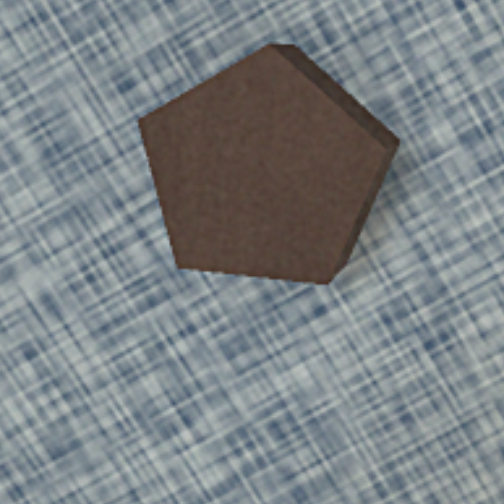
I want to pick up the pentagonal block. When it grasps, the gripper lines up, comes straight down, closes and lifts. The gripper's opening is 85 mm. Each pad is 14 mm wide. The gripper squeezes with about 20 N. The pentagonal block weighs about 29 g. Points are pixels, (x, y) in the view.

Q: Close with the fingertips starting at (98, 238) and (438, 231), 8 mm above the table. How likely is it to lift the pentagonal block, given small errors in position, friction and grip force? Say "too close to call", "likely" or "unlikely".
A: likely
